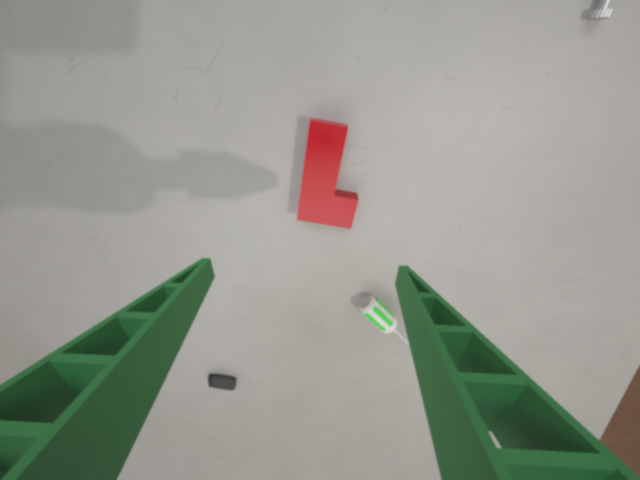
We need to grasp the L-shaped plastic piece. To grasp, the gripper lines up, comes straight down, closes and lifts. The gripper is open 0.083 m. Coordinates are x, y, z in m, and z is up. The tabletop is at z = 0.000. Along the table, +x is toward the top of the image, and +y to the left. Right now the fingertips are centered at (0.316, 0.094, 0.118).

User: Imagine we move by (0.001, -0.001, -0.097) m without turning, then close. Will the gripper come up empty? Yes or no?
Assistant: Yes

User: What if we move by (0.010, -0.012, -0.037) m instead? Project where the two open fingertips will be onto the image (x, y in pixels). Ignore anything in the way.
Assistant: (256, 212) and (407, 217)

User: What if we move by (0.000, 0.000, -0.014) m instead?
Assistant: (223, 250) and (390, 256)

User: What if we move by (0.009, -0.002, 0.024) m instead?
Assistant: (186, 288) and (420, 297)

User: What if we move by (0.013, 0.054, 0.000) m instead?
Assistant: (83, 240) and (273, 246)

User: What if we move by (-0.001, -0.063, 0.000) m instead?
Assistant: (352, 273) and (541, 280)

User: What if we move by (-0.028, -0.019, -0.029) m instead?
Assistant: (273, 276) and (411, 281)
